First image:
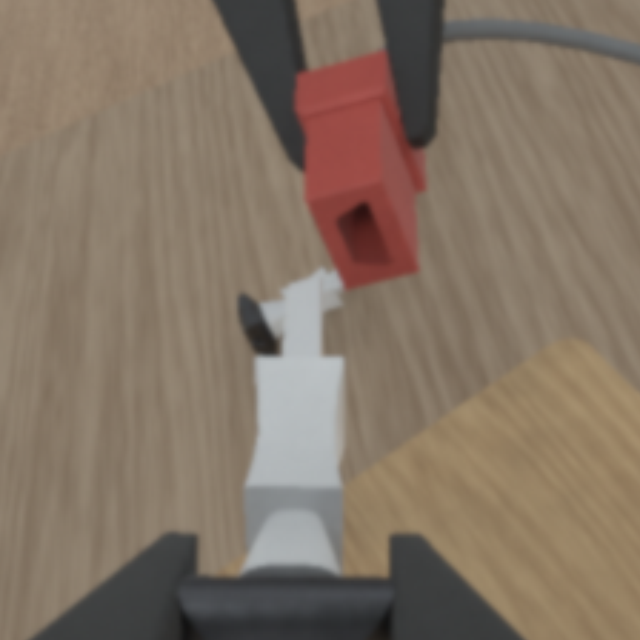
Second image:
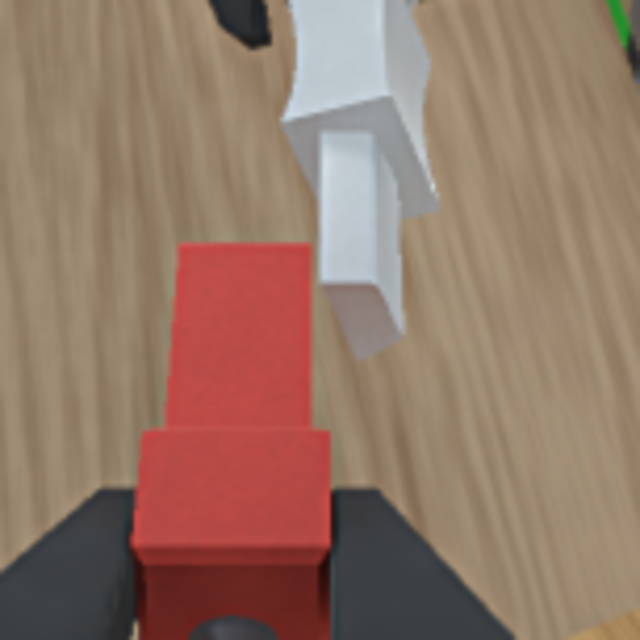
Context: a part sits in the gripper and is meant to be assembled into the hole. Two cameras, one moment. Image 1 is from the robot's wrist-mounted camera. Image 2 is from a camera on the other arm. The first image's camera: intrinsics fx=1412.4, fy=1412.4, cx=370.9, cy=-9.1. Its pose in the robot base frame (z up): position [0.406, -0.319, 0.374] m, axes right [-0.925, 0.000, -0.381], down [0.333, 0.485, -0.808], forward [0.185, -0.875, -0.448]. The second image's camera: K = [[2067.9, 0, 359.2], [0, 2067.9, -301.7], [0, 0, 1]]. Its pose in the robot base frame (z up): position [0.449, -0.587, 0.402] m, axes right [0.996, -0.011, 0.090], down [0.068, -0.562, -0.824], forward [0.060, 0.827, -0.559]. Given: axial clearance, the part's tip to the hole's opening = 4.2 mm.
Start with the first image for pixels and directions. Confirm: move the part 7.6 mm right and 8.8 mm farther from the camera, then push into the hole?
No. That move goes the wrong way. Turn the part 19° counterclockwise, as seen from its back end. Move the part 7.6 mm right and 8.8 mm closer to the camera. Then guide it straight in.
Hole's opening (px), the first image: (362, 237)
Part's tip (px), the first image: (305, 306)
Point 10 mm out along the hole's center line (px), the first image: (362, 287)
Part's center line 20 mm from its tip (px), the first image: (300, 417)
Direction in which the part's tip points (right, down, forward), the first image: [-0.01, -0.50, 0.87]
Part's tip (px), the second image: (364, 316)
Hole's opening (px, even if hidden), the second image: (247, 311)
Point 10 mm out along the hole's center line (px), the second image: (250, 221)
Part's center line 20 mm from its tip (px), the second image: (361, 150)
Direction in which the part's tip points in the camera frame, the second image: [0.01, 0.55, -0.84]
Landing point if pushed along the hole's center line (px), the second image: (365, 355)
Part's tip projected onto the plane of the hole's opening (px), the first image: (306, 285)
